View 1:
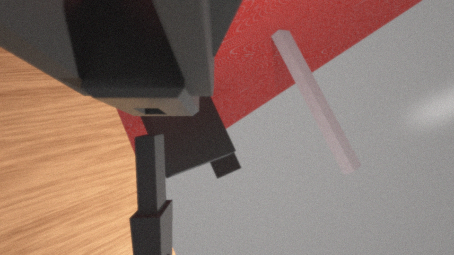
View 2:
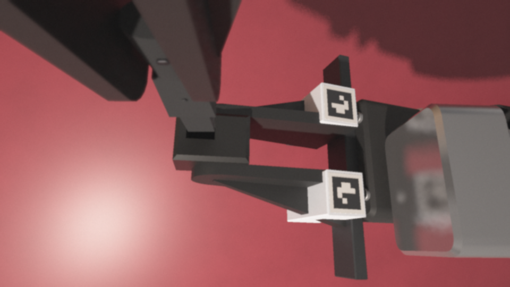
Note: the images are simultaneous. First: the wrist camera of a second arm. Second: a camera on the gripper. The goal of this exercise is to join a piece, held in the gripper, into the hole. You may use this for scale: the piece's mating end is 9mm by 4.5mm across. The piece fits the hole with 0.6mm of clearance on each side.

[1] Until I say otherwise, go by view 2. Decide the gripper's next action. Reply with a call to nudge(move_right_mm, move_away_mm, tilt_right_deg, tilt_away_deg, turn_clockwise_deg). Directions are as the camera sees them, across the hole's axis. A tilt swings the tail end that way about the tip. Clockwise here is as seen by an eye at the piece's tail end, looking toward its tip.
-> nudge(-0.4, -0.1, 8, 1, 1)
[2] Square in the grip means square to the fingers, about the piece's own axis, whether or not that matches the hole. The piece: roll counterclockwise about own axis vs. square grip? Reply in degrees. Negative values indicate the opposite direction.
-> 0
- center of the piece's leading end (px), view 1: [149, 135]
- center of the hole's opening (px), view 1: [151, 111]
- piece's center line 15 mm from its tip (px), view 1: [152, 197]
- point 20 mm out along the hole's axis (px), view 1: [149, 196]
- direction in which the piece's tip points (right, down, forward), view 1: [-0.03, -1.00, -0.04]
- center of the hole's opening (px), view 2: [200, 131]
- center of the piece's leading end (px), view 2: [201, 125]
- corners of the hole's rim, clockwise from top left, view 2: [186, 122], [215, 124], [214, 139], [185, 138]
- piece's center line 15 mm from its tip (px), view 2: [194, 109]
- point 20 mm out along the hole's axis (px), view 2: [200, 109]
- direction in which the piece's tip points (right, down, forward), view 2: [-0.01, 0.27, 0.96]
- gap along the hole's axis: 5.7 mm
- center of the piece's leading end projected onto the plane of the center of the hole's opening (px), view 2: [201, 131]
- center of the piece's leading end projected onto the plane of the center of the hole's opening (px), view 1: [150, 111]
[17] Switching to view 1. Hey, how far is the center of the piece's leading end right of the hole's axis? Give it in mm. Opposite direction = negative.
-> -0.2
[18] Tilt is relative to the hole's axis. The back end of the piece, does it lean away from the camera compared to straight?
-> Yes
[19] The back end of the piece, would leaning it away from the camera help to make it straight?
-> No
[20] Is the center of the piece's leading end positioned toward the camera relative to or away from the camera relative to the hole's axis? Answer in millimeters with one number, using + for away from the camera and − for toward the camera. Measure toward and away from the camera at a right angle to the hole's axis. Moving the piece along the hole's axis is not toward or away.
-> -0.3
